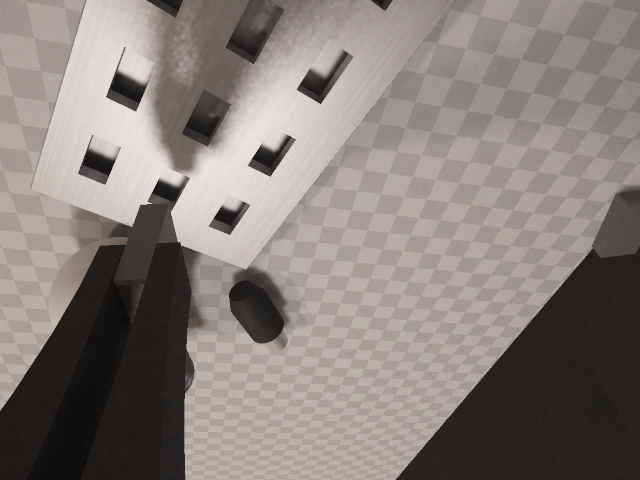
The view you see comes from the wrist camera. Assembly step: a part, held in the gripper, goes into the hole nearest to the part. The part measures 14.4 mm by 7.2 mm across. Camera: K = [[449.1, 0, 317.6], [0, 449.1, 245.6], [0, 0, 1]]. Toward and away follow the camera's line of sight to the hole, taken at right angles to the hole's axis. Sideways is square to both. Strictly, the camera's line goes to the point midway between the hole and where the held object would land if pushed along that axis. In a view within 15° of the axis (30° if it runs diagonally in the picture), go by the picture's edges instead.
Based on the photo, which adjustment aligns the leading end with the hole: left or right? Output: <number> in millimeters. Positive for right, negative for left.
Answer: -0.5
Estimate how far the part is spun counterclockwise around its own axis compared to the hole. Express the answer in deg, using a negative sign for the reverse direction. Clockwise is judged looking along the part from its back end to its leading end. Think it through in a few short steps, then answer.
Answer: Across its leading end, its midline runs from (149, 224) to (171, 223)
Matched to the hole, that would run from (150, 220) to (171, 228)
So it's rolled about 32° counterclockwise
Answer: +32
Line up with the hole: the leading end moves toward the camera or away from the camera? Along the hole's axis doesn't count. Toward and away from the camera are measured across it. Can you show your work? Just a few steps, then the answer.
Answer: Leading end at (160, 224), hole at (168, 190)
Gap along the axis ≈ 20.3 mm
Pushed straight in, it lands at (172, 180)
Its miss has a component of 10.3 px toward the camera
Scale that way ≈ 2.59 px/mm
Offset = 10.3 / 2.59 = 4.0 mm
Answer: away
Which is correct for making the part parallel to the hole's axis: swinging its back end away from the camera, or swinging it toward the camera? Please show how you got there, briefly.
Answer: Leading end at (160, 224)
20 mm back along its center line: (146, 275)
If it were straight, that would be at (146, 279)
The difference has a component of 3.3 px toward the camera
At about 2.78 px/mm, that's 3.3 / 2.78 = 1.2 mm
Its back end leans asin(1.2 / 20) = 3° that way, so its leading end points away from the camera
Answer: away
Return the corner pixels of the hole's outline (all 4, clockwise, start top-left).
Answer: (164, 166), (190, 178), (171, 211), (147, 201)
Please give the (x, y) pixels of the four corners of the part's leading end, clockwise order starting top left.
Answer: (144, 205), (166, 204), (176, 242), (155, 243)
